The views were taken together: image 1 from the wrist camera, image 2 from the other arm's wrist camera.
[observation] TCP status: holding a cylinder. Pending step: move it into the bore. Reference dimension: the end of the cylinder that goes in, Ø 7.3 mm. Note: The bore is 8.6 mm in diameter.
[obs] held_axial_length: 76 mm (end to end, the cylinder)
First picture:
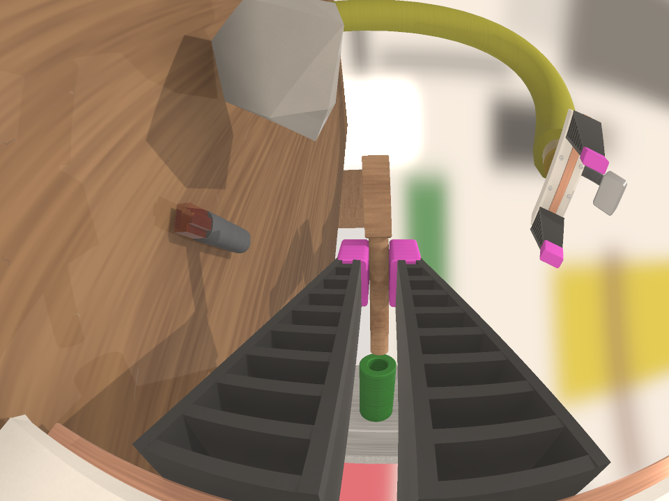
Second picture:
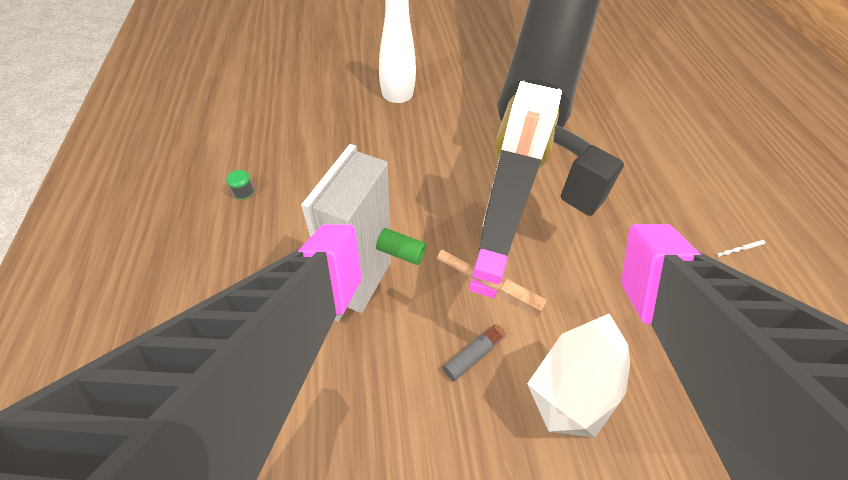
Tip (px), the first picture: (379, 350)
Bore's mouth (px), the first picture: (377, 363)
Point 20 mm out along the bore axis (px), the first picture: (378, 326)
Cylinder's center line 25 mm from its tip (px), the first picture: (379, 293)
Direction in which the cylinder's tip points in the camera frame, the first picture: [0.05, 0.98, 0.18]
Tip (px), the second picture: (439, 254)
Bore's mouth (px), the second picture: (421, 254)
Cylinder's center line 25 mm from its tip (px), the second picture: (472, 271)
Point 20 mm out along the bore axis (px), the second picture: (449, 264)
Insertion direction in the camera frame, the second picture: [-0.92, -0.34, 0.19]
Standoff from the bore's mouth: 11.2 mm
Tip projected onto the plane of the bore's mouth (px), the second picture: (424, 248)
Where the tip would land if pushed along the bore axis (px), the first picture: (378, 371)
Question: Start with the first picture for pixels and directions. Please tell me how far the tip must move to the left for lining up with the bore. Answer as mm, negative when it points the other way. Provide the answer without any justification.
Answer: 0.5
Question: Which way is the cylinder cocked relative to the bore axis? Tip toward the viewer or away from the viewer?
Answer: Toward
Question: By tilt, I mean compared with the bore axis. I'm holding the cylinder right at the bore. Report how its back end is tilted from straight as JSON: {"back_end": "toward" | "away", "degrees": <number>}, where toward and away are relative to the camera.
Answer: {"back_end": "away", "degrees": 8}
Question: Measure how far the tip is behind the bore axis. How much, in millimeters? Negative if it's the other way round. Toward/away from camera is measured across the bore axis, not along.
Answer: -4.9
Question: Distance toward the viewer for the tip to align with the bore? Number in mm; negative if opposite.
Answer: -4.9
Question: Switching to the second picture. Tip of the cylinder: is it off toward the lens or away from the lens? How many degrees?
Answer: Away from the lens, 4°
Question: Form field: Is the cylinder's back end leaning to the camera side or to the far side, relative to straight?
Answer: The back end leans 4° to the camera side.
